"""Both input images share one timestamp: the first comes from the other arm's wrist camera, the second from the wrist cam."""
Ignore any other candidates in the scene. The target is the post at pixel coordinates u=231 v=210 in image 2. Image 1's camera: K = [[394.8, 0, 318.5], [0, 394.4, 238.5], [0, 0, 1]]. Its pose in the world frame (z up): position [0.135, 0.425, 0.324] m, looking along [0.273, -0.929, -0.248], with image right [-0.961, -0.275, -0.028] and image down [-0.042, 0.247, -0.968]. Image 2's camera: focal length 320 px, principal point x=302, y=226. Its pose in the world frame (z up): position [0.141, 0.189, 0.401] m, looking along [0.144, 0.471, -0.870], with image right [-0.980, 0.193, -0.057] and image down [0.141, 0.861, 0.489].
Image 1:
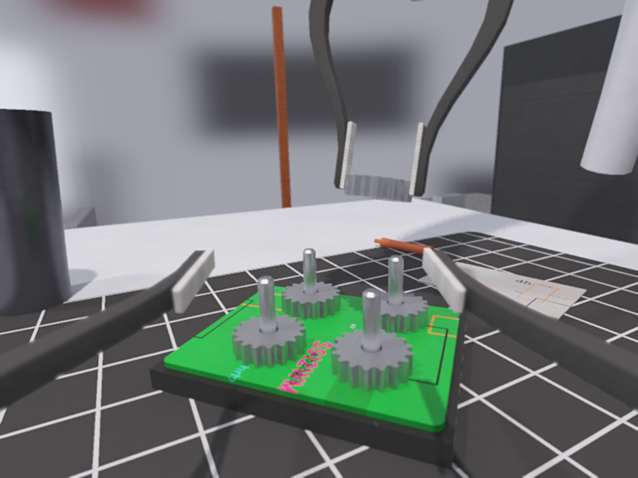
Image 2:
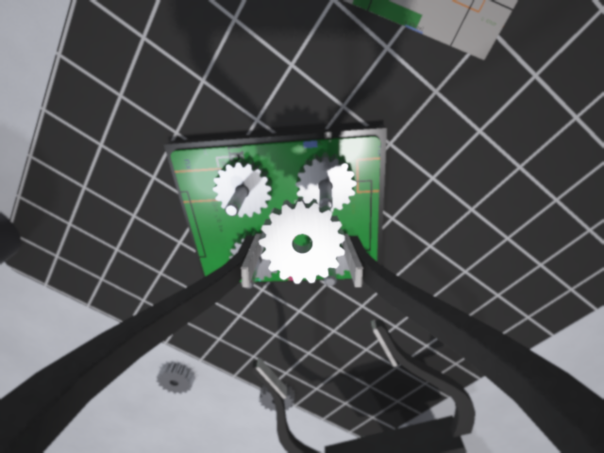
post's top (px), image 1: x=309, y=249
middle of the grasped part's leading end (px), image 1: x=377, y=198
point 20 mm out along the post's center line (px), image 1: x=307, y=209
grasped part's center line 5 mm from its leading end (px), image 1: x=378, y=187
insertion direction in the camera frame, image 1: [0.03, 0.97, 0.25]
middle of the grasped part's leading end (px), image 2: x=302, y=236
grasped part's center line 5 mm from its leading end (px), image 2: x=302, y=240
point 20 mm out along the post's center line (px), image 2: x=219, y=232
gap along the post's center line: 26.2 mm
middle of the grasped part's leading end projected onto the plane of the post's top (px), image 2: x=305, y=205
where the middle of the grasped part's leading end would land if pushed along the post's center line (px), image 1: x=376, y=254

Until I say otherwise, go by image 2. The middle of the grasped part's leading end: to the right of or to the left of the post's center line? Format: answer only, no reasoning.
right

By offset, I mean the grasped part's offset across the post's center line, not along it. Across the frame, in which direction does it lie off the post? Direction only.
right

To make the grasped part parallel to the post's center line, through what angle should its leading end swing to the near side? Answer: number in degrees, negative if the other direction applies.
12.8

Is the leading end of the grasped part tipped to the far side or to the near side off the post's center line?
far side

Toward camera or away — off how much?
14.7 mm toward the camera.

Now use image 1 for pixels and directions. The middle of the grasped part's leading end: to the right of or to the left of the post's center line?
right

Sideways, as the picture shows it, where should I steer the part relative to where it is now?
Further left

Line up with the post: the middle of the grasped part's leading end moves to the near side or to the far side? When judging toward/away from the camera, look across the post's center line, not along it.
far side

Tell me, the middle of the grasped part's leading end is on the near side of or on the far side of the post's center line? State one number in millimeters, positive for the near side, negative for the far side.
10.9
